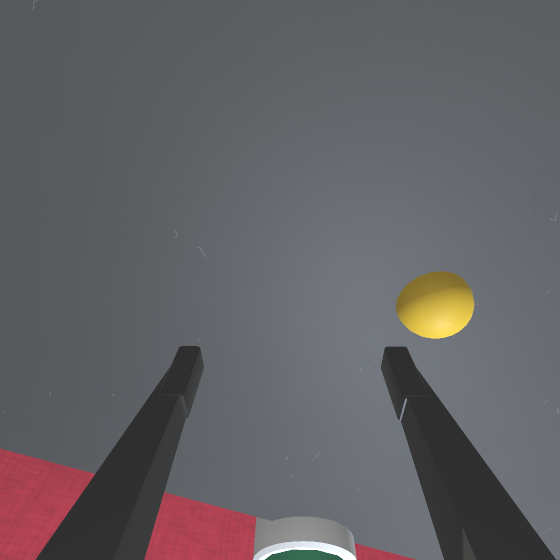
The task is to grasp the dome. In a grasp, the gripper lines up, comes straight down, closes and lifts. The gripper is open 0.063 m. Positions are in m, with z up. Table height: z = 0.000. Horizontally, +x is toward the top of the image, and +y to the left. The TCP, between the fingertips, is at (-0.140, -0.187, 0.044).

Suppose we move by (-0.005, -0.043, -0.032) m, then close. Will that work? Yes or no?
No

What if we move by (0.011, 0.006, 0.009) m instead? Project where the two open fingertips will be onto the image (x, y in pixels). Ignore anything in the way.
(172, 351) and (375, 352)

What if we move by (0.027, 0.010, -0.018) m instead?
(178, 266) and (354, 265)

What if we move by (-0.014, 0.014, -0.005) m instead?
(175, 373) and (337, 373)

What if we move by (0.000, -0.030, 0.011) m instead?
(287, 382) and (487, 383)

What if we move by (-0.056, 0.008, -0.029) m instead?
(213, 395) and (334, 396)

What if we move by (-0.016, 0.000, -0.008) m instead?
(212, 370) and (370, 371)
